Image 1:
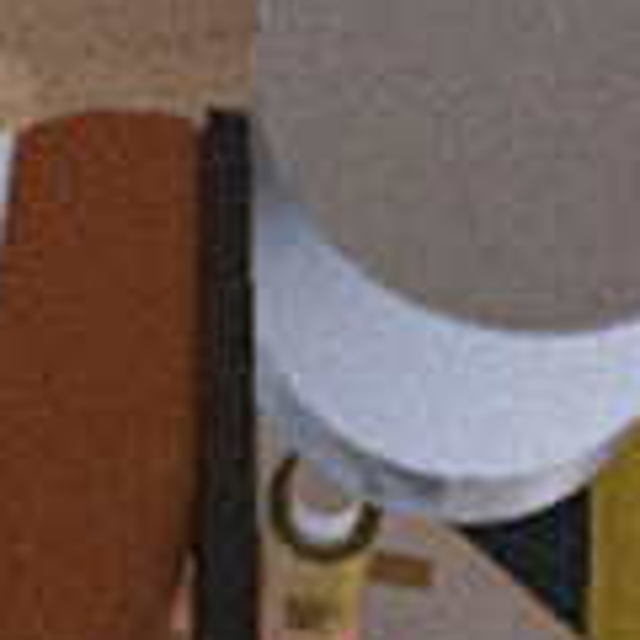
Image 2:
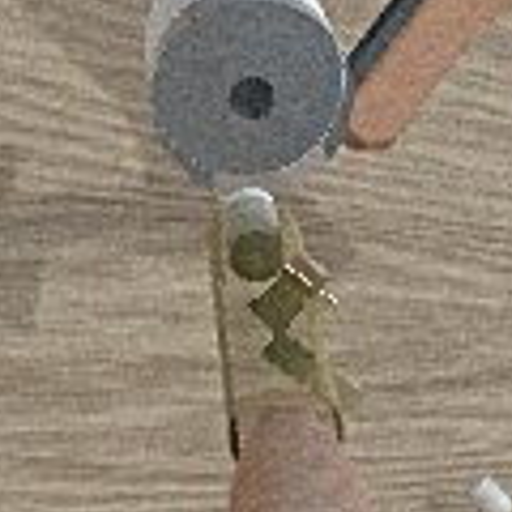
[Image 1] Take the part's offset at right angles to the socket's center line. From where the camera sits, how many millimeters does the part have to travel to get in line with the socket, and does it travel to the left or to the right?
2.8 mm, to the right
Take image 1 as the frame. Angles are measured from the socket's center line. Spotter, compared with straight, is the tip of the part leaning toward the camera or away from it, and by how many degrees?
Toward the camera, 4°
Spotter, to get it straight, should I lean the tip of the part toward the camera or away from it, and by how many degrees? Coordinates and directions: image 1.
Away from the camera, 4°
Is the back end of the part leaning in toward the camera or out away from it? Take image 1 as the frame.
away
